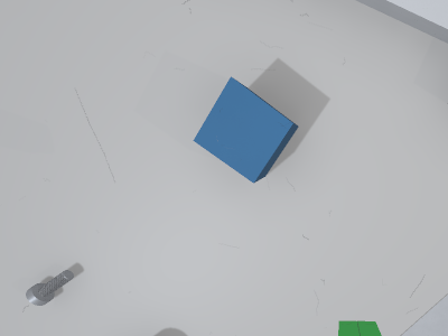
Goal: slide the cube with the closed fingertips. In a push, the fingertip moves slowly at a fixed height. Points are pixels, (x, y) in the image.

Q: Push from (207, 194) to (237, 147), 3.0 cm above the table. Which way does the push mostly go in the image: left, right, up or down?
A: up

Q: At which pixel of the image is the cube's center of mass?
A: (250, 133)

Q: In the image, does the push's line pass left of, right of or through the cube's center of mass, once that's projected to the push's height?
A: Through it

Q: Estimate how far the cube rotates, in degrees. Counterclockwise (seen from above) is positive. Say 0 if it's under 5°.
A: 0
